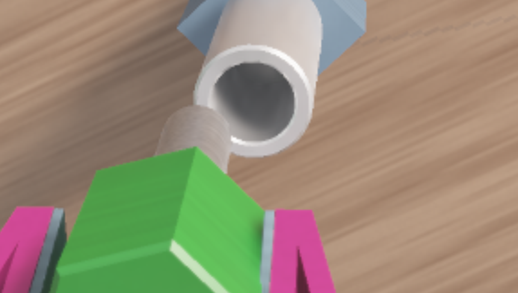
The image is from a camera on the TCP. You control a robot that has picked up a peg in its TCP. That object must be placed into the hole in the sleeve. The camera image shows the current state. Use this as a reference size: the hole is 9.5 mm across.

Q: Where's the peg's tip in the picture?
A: (196, 138)
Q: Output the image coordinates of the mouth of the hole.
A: (252, 103)
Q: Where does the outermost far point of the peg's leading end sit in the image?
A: (187, 170)
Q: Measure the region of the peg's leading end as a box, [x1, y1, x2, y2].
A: [162, 105, 231, 172]
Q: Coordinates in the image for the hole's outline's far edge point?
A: (241, 141)
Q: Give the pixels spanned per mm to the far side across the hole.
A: 8.5
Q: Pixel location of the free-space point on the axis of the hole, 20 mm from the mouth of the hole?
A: (232, 186)
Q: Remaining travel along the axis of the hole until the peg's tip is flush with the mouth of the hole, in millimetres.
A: 11 mm
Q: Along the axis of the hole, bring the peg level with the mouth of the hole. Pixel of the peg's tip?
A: (210, 97)
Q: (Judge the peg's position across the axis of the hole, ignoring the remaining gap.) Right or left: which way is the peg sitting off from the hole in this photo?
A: left
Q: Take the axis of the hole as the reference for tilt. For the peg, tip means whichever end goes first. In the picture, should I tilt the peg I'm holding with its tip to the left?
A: No
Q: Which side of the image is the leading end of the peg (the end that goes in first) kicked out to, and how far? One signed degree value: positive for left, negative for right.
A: 2°
